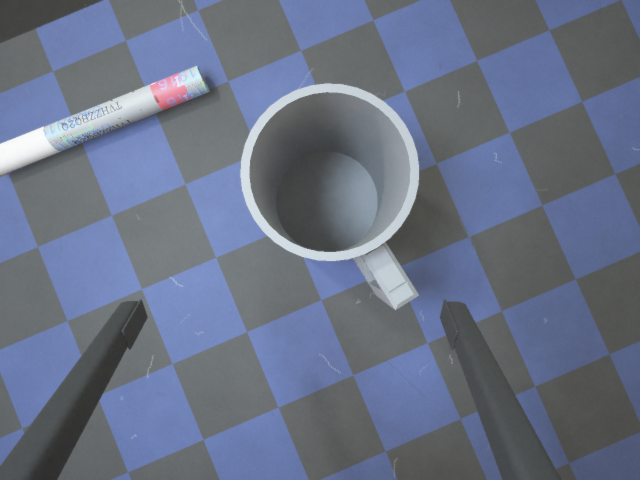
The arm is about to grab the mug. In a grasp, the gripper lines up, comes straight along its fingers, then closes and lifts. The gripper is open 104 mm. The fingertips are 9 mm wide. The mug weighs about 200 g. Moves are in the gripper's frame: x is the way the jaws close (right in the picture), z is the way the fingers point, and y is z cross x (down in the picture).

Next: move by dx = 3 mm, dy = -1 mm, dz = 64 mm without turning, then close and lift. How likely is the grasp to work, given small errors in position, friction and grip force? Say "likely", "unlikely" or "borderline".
borderline

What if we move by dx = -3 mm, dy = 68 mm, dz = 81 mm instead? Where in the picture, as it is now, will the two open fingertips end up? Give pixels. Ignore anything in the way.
[218, 300] and [385, 300]
